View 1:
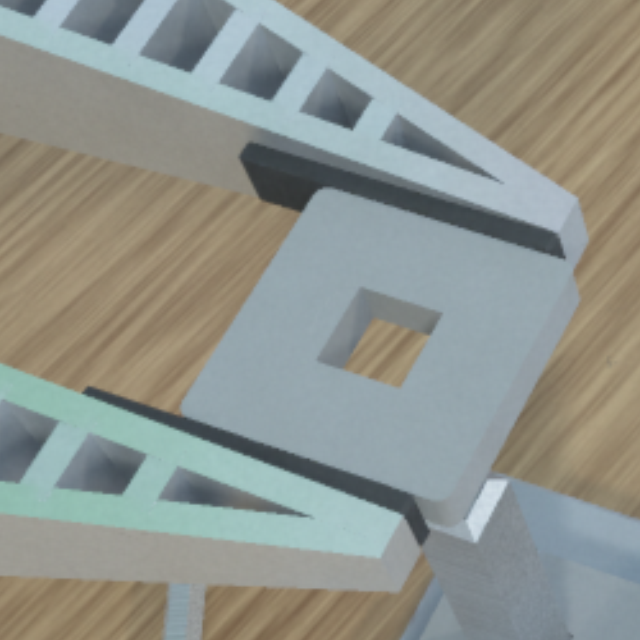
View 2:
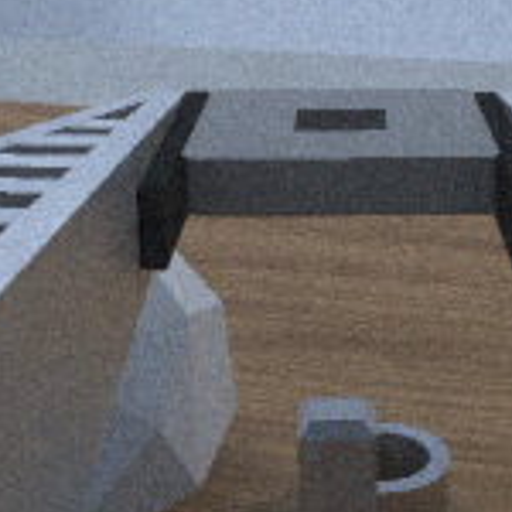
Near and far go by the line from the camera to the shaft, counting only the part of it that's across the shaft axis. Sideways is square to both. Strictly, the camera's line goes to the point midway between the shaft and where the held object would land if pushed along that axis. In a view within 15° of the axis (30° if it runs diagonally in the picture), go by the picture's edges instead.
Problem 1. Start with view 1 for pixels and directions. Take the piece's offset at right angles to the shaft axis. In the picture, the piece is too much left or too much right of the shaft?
Too much left

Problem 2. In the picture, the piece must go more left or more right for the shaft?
More right

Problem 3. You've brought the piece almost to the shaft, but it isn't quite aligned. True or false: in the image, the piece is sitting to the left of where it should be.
True
